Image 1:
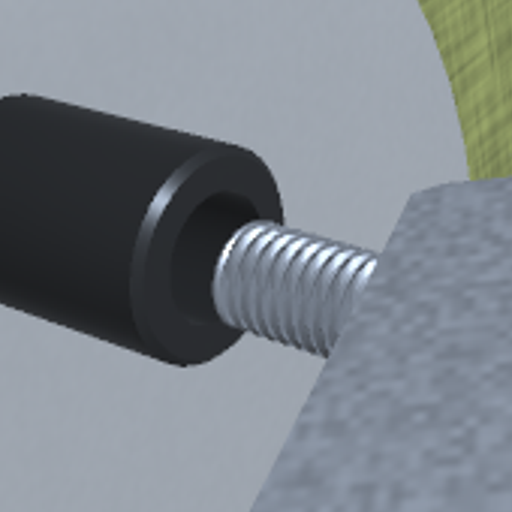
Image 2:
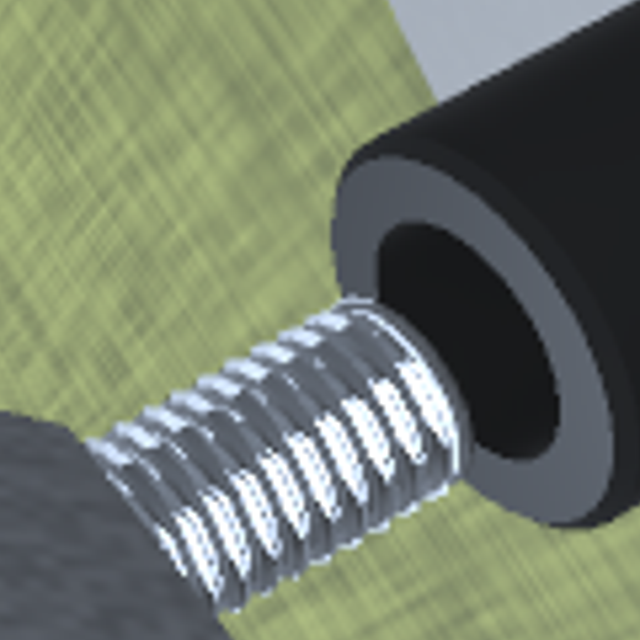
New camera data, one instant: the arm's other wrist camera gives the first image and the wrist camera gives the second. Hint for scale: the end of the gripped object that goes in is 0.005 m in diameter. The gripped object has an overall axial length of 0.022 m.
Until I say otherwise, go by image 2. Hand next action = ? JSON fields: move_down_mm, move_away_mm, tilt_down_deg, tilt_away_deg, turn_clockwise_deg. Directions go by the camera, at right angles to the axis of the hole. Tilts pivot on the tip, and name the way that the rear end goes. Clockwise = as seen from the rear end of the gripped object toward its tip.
{"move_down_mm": -0.3, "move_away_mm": 0.1, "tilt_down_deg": 0, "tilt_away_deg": 0, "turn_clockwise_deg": 0}
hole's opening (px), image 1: (217, 257)
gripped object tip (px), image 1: (247, 273)
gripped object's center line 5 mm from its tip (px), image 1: (336, 300)
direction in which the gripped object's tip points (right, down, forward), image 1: [-0.82, -0.15, 0.55]
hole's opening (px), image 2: (464, 341)
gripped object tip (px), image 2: (405, 389)
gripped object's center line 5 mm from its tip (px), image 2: (228, 488)
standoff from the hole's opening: 2.0 mm
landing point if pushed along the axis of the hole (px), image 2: (473, 351)
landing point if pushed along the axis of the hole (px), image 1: (213, 263)
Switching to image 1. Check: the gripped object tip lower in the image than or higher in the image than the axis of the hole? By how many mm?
lower, 0.3 mm
